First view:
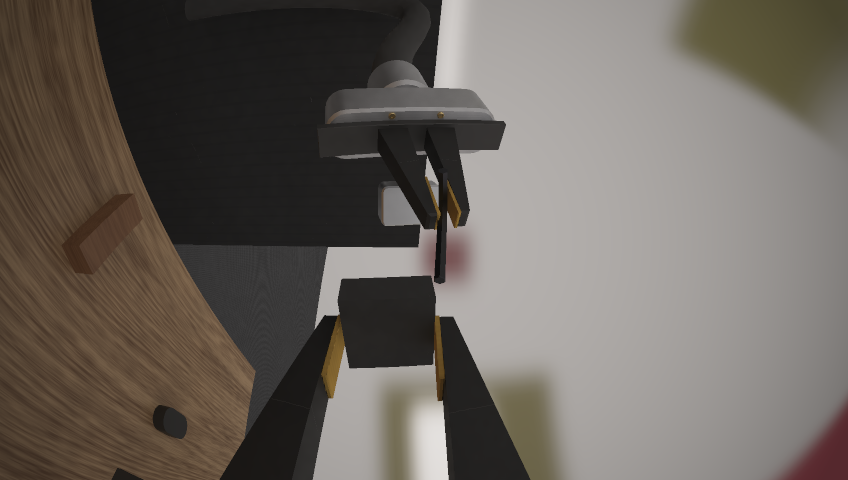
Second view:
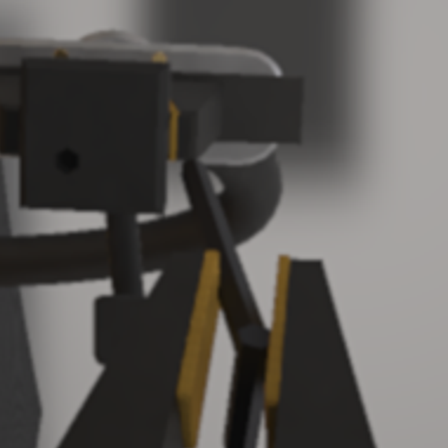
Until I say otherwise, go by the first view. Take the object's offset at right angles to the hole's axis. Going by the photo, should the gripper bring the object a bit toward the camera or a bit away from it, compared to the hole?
A bit toward the camera, 4.2 mm.

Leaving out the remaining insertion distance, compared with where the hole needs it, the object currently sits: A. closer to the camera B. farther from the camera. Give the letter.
B

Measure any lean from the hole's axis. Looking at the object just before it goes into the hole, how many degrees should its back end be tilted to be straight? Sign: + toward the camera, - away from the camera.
-17°

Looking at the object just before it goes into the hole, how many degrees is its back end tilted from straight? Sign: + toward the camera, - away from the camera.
+17°

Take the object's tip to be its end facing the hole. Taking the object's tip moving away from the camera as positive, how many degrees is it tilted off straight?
17°

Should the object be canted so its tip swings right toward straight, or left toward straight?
Right

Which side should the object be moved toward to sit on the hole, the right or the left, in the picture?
left

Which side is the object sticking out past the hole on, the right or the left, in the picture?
right
